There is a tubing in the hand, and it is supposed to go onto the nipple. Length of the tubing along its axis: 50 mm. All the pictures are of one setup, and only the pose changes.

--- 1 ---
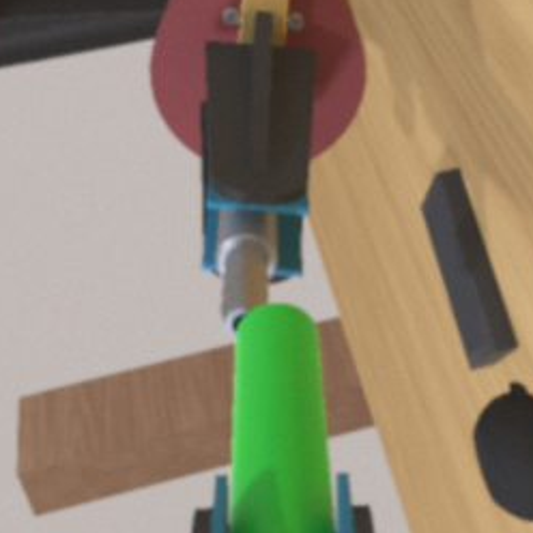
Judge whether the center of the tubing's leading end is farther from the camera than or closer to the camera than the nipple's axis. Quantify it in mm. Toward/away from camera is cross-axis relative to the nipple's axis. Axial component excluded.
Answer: farther, 0.3 mm

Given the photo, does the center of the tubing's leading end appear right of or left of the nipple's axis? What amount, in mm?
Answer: right, 5.6 mm

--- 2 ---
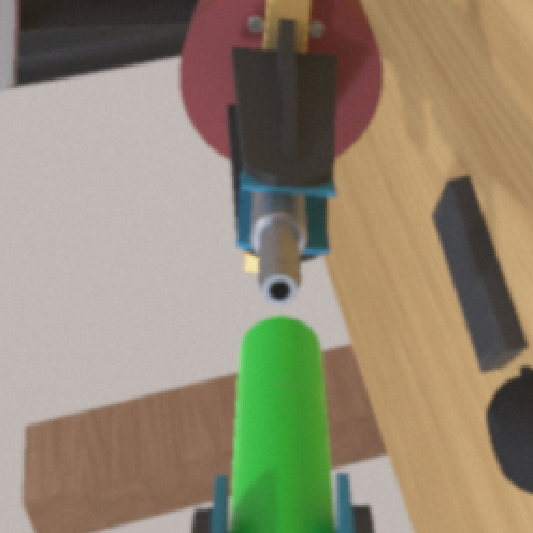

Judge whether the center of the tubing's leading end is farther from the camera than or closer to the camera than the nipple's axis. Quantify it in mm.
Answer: 0.0 mm

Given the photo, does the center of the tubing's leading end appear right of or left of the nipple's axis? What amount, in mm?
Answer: 0.0 mm

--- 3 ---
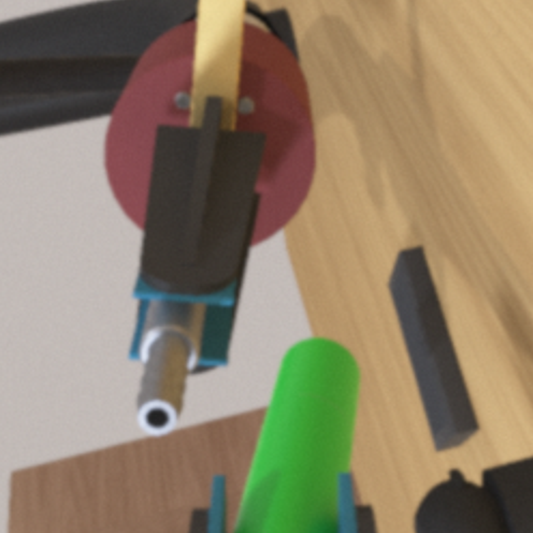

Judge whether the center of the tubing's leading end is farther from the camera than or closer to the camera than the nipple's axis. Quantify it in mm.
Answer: closer, 12.3 mm

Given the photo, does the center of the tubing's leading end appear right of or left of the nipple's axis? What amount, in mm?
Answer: right, 27.5 mm

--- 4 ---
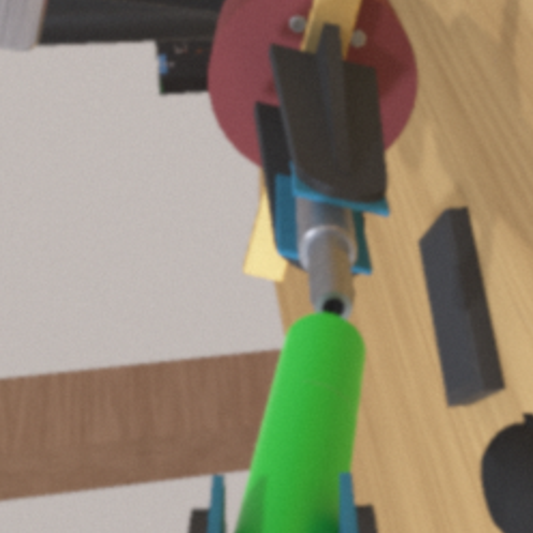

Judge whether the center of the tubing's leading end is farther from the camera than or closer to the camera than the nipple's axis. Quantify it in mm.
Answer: farther, 0.4 mm

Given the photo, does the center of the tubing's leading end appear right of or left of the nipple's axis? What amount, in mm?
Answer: left, 2.1 mm

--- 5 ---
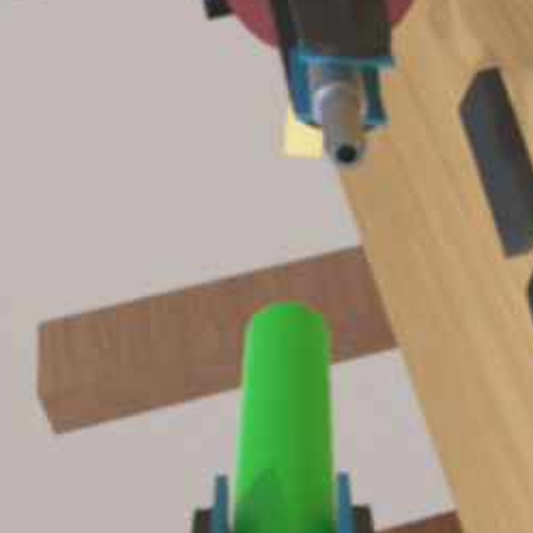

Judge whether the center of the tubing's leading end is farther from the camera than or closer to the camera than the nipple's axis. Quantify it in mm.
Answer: farther, 17.8 mm

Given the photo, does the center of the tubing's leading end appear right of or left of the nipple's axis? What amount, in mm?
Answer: left, 13.1 mm
